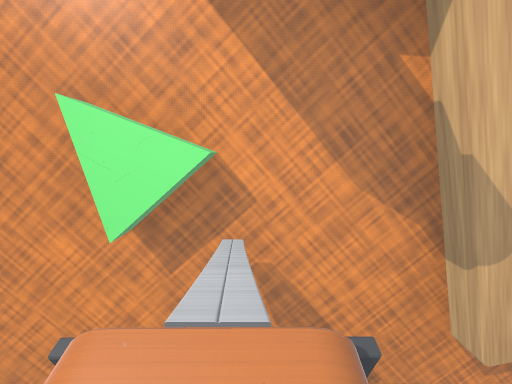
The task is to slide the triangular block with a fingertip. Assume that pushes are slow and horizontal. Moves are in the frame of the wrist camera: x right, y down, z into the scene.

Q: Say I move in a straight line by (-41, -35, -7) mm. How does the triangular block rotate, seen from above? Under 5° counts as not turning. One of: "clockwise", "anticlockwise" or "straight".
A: straight

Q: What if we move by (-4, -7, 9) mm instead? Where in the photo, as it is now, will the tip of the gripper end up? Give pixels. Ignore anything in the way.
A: (227, 229)

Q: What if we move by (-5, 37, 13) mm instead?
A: (227, 298)
